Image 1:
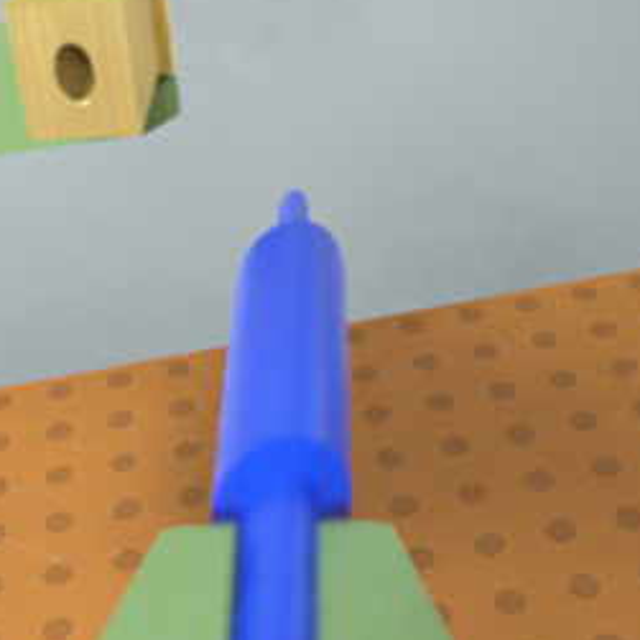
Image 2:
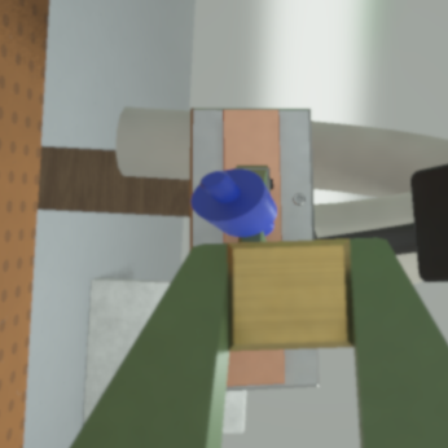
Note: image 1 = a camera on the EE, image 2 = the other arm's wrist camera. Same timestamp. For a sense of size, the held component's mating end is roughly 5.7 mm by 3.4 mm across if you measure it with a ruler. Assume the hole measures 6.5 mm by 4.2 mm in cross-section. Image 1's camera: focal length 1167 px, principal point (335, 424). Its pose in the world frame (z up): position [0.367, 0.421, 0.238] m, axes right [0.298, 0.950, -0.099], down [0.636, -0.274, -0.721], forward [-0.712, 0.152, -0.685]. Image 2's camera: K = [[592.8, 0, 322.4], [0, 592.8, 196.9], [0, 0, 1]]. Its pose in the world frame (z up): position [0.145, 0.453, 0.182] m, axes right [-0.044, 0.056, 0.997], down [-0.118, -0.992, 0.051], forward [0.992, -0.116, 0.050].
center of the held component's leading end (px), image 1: (292, 206)
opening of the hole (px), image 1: (74, 73)
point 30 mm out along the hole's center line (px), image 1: (17, 217)
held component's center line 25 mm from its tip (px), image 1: (287, 335)
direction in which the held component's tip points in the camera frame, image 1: [-0.01, -0.64, 0.77]
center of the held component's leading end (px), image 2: (212, 178)
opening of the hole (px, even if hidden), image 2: (297, 295)
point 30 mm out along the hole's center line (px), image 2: (304, 296)
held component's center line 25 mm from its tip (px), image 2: (233, 200)
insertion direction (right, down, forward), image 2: [-0.01, -0.17, -0.99]
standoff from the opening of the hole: 1.5 mm
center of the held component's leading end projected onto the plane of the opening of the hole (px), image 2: (211, 177)
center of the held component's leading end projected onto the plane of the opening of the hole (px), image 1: (292, 199)

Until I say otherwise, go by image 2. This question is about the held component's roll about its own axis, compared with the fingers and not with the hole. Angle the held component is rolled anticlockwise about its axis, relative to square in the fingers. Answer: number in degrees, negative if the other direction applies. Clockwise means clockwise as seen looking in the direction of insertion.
-16

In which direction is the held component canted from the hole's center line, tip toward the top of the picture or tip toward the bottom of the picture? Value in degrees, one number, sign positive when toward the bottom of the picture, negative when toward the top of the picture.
0

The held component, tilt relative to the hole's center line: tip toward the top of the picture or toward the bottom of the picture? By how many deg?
0°

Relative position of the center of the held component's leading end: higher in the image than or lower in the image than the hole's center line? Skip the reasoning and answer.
higher

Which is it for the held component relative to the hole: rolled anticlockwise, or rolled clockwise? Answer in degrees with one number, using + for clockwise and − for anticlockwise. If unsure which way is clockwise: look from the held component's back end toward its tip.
16

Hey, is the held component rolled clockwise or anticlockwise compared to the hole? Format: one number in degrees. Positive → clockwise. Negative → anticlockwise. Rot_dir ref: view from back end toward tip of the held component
16
